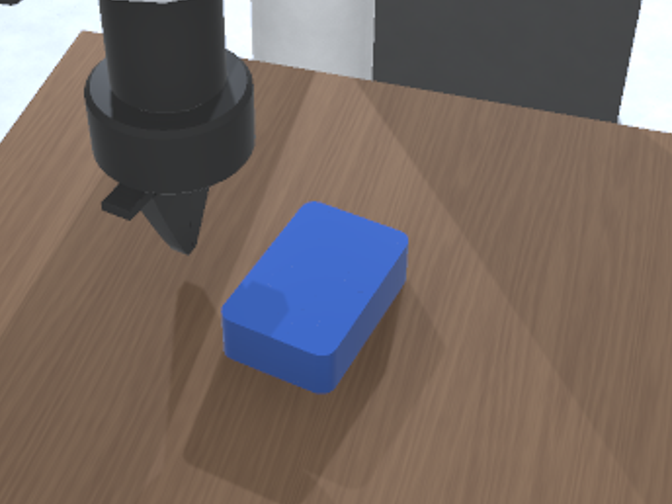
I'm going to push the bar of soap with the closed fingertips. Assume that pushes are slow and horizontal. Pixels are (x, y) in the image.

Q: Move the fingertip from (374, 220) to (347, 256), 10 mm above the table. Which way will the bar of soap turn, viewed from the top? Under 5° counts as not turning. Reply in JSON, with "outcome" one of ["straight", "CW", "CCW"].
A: {"outcome": "straight"}
